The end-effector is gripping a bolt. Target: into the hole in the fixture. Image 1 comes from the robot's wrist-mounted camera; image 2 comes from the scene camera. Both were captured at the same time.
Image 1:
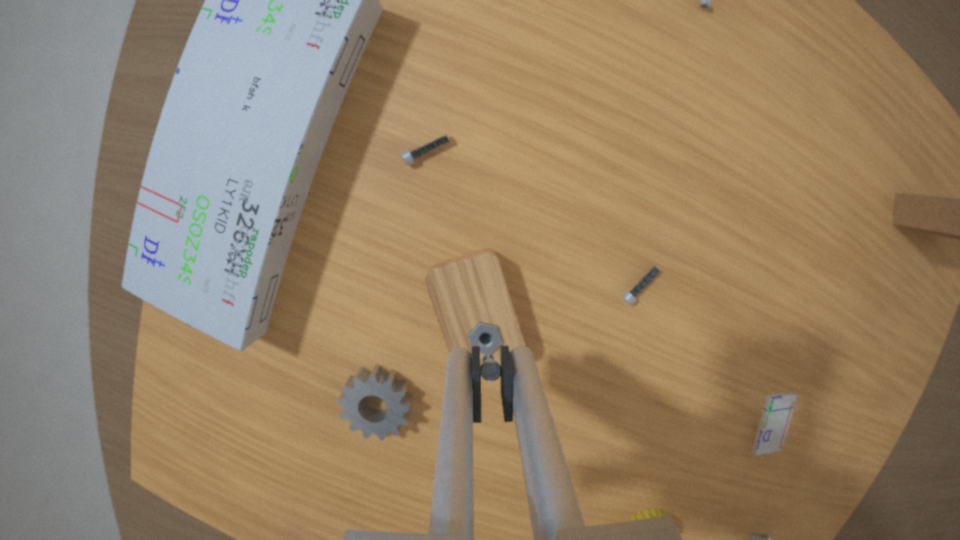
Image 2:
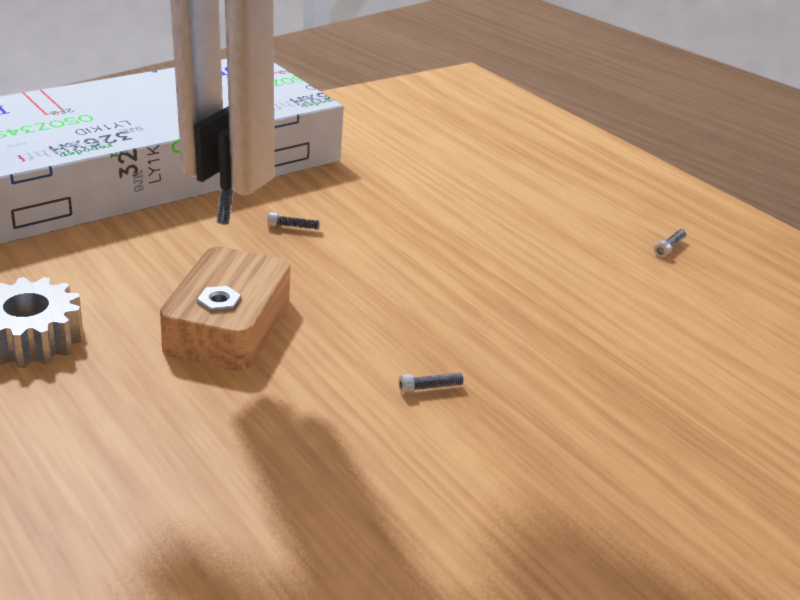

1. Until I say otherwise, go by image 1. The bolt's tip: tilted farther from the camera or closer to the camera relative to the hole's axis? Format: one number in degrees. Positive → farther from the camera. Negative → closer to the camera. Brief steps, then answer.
If it were straight, the bolt would be seen about 22° from end-on
It's seen about 10° from end-on
Its rear end leans 22 - 10 = 12° closer to the camera, so its tip points farther from the camera
Answer: 12

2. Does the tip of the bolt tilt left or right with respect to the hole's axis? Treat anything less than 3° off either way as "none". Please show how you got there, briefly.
Tip at [488, 359]
10 mm back along its center line: [489, 365]
If it were straight, that would be at [489, 371]
The difference has a component of 0.7 px right
At about 3.22 px/mm, that's 0.7 / 3.22 = 0.2 mm
Its rear end leans asin(0.2 / 10) = 1° that way, so its tip points left
Answer: none

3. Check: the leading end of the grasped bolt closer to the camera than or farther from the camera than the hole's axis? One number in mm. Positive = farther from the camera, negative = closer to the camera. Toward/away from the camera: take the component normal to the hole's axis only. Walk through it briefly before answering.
Image 1: tip at [488, 359], hole at [485, 339]
Image 2: tip at [222, 222], hole at [219, 296]
Let g be the gap along the axis, d the offset away from image 1's camera, and s the offset to the right in image 1
s ≈ 0.3 mm
In image 1 it looks 6.8 mm out along the axis: 0.34 g + 0.94 d = 6.8
In image 2 it looks 22.0 mm out along the axis: 0.84 g - 0.46 d - 0.3 s = 22.0
Solving: g = 25.3 mm, d = -1.9 mm
Answer: -1.9

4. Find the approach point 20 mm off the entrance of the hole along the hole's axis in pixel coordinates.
[487, 358]

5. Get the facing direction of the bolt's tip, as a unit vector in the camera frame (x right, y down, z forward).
[-0.01, 0.04, 1.00]

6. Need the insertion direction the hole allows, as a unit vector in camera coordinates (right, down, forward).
[-0.01, -0.17, 0.98]

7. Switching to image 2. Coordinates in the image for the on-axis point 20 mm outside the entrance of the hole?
[218, 240]

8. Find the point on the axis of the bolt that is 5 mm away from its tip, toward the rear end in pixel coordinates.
[224, 206]

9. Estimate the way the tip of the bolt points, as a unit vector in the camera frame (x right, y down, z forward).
[-0.19, 0.91, 0.38]

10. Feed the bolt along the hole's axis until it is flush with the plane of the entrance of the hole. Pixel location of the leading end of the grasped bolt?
[223, 294]

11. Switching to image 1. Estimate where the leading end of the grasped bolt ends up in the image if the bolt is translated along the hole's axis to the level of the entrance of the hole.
[485, 334]

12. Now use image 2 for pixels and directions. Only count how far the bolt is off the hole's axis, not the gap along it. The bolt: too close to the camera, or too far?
Too far

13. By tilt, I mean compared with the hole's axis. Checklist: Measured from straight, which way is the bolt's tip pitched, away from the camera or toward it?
The tip is pitched 9° toward the camera.

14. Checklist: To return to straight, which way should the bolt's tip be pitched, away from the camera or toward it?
The tip should be pitched 9° away from the camera.
